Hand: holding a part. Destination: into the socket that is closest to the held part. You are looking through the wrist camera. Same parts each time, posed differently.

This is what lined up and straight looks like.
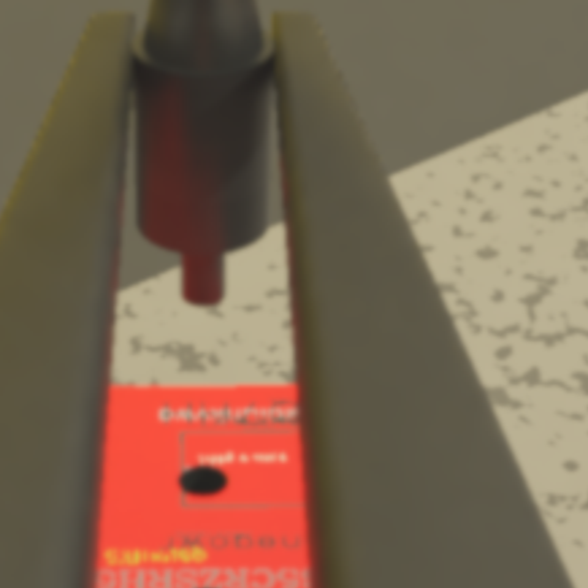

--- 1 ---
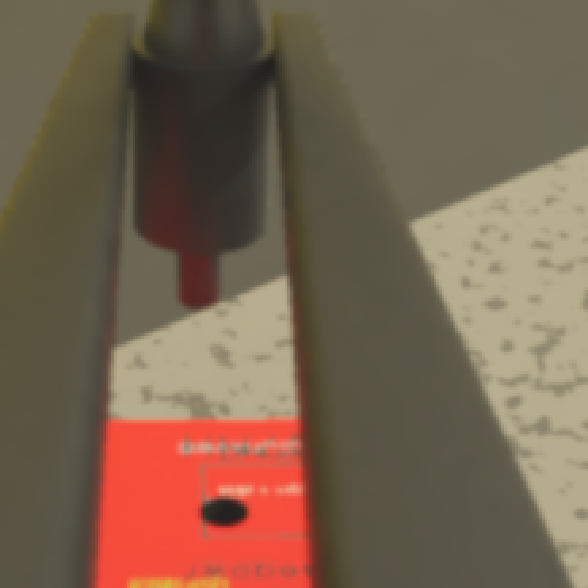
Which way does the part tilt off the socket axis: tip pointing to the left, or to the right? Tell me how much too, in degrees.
0.9 degrees left
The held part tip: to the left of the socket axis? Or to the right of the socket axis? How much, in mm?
2.6 mm left
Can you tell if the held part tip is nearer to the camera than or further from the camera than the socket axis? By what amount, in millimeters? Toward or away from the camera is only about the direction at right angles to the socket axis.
1.9 mm nearer
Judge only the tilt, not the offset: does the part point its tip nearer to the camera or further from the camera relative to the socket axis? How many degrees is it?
0.1 degrees nearer
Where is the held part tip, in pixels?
[199, 298]
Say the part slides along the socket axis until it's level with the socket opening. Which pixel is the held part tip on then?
[199, 523]
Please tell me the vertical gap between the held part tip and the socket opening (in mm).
27.6

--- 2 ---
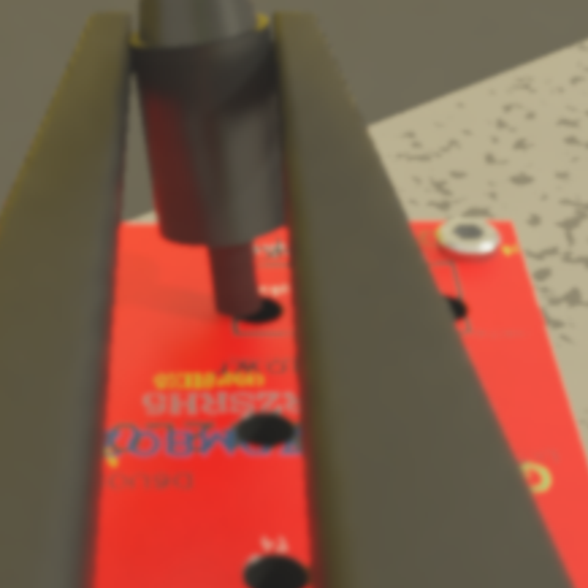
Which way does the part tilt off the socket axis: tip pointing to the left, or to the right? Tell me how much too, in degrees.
8.3 degrees right
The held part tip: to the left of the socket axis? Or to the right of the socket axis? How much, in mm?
1.8 mm left
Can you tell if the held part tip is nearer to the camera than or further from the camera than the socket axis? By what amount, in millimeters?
0.8 mm nearer
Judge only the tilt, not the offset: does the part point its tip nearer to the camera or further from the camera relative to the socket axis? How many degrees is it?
11.8 degrees nearer
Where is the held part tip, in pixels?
[238, 308]
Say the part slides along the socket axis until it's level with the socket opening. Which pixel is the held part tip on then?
[238, 314]
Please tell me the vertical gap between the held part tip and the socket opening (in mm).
0.7
